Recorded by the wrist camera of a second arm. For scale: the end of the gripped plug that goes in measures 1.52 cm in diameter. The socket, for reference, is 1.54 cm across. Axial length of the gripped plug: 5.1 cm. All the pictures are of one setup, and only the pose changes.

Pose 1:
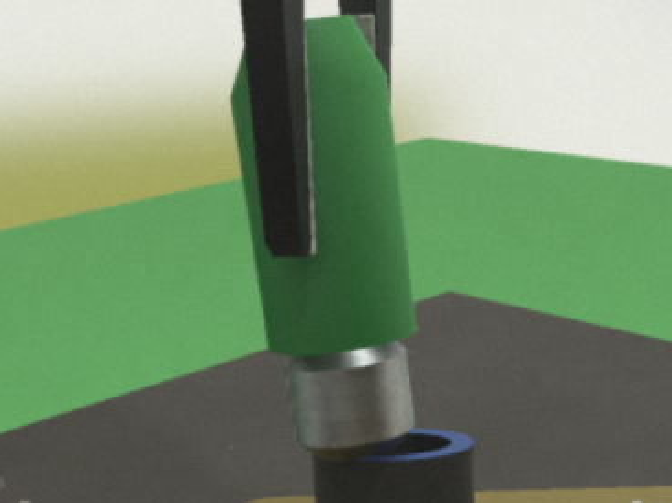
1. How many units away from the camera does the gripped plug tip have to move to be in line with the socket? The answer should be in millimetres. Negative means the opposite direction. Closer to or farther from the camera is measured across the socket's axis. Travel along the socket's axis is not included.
5.4
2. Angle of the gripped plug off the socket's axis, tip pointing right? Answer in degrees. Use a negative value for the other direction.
5.2
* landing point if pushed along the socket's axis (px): [357, 454]
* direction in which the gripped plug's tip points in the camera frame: [0.14, 0.94, 0.32]

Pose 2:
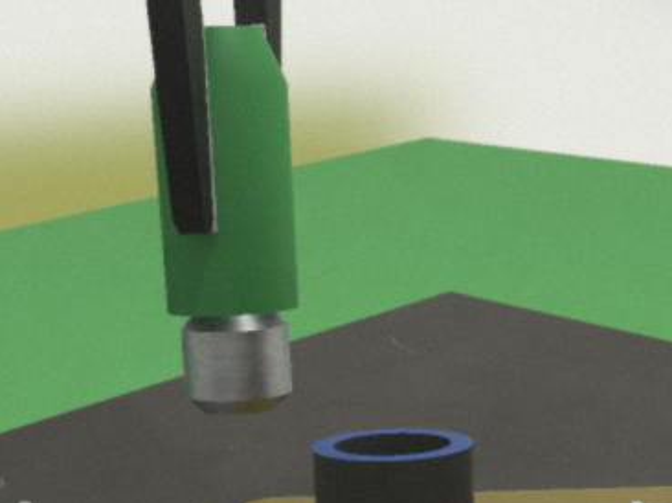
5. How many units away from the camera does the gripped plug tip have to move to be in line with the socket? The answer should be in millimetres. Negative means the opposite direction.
-18.2
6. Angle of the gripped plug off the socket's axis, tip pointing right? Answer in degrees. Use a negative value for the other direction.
0.0
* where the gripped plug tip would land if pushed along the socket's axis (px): [241, 426]
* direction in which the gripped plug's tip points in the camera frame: [0.04, 0.96, 0.27]

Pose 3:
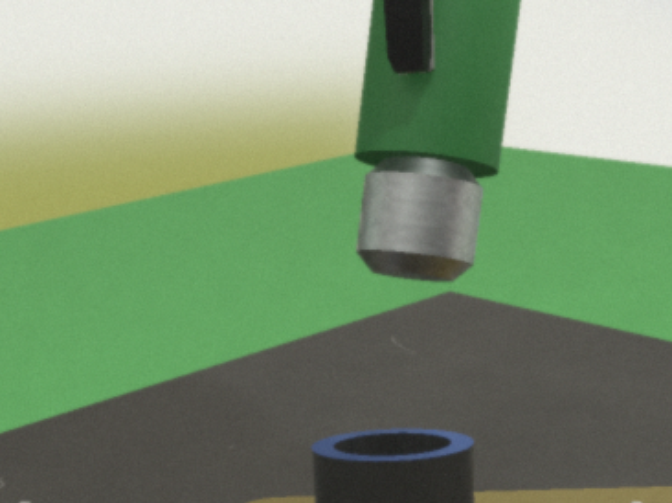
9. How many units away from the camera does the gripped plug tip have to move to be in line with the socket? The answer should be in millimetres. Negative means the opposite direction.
-3.2
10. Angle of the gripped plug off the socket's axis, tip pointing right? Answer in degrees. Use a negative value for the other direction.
-8.9
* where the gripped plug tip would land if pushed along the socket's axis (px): [416, 438]
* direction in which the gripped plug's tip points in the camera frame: [-0.12, 0.98, 0.13]

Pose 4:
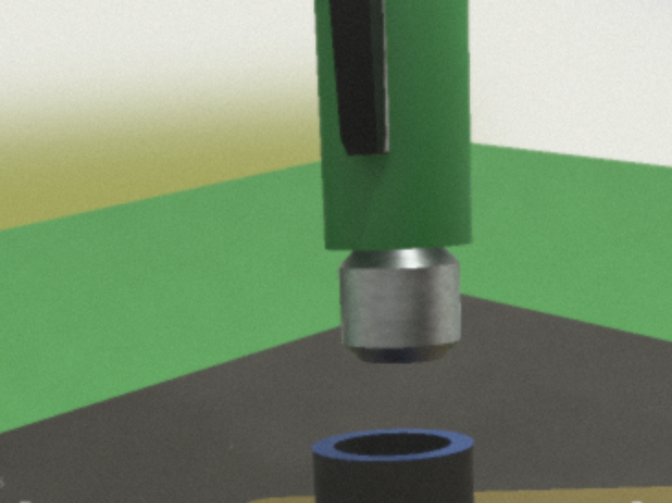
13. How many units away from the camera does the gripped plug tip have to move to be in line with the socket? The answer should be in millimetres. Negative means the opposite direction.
0.5
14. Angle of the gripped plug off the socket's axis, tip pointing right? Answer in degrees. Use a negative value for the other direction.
0.0
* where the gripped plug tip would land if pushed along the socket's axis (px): [404, 444]
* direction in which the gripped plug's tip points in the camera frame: [0.04, 0.96, 0.27]

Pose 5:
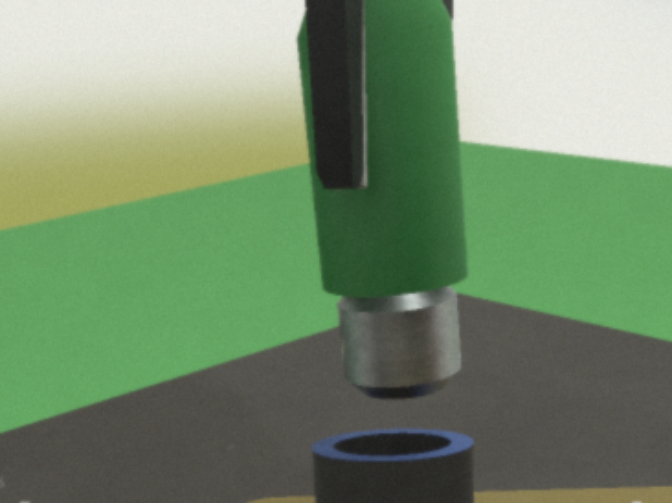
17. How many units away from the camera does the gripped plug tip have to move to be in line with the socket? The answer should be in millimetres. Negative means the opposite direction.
-1.7
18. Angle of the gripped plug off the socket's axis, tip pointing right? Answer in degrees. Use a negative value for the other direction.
3.0
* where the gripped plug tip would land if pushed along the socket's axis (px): [405, 441]
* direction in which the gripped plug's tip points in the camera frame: [0.10, 0.92, 0.38]

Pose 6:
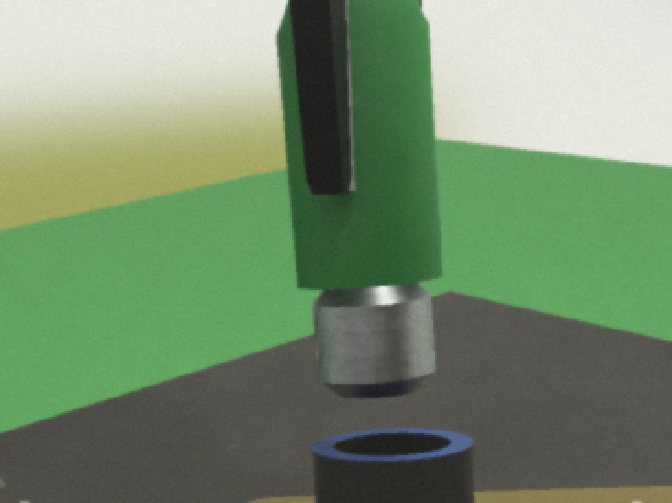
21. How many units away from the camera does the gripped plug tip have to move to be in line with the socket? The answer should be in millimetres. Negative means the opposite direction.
0.3
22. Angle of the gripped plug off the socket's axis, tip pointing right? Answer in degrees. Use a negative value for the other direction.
2.0
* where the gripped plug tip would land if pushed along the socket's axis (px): [379, 445]
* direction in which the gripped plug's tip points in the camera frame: [0.08, 0.96, 0.28]
